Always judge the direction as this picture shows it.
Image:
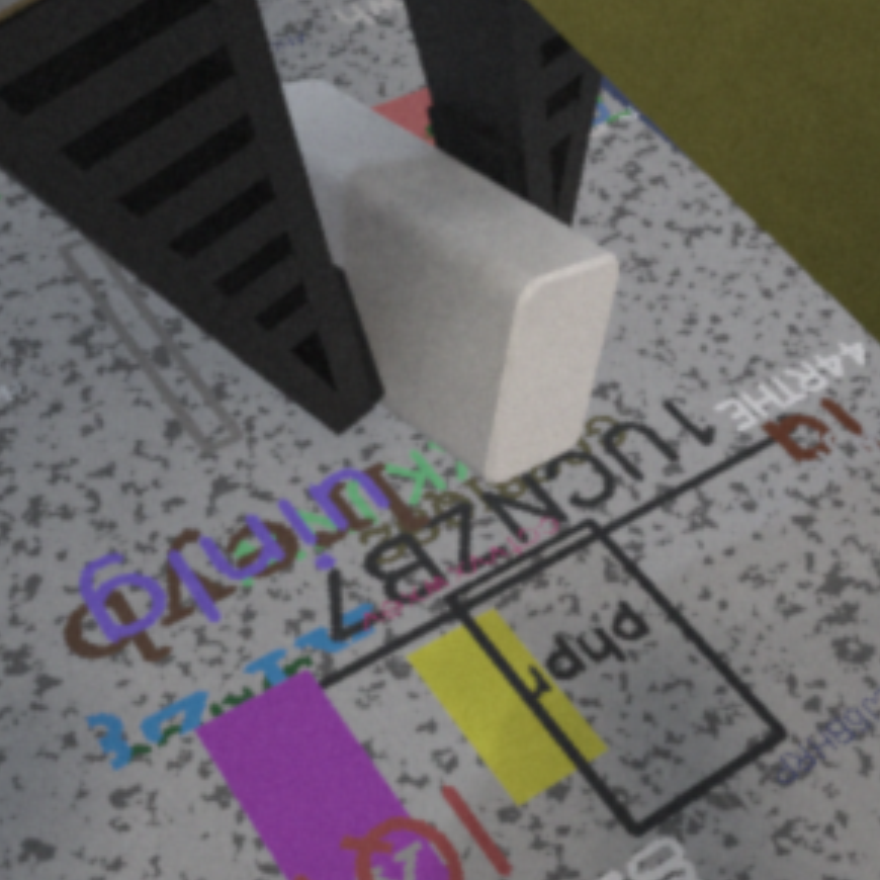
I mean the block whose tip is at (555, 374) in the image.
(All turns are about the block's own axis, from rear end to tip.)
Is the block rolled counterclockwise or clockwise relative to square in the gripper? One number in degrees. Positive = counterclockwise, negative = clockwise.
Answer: -24
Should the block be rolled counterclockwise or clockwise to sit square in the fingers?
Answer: Counterclockwise
